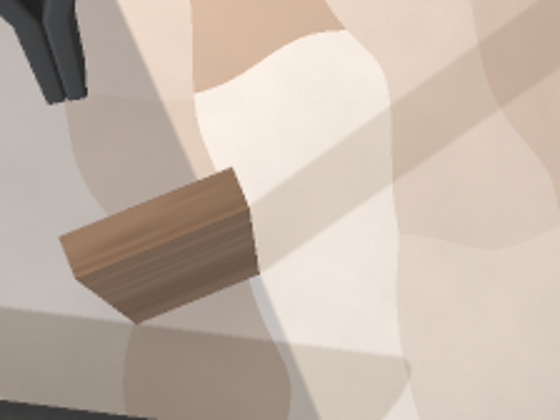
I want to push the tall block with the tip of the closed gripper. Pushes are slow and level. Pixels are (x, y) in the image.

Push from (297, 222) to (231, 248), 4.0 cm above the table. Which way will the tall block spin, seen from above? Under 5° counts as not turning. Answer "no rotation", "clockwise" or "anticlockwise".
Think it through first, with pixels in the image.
In the image, it goes mostly left.
The center of mass is at (176, 258). Projected to the push's height, it's at (182, 269).
The push's line passes through the center of mass.
Pushing left, through the center of mass, slides it with almost no turn.
Answer: no rotation
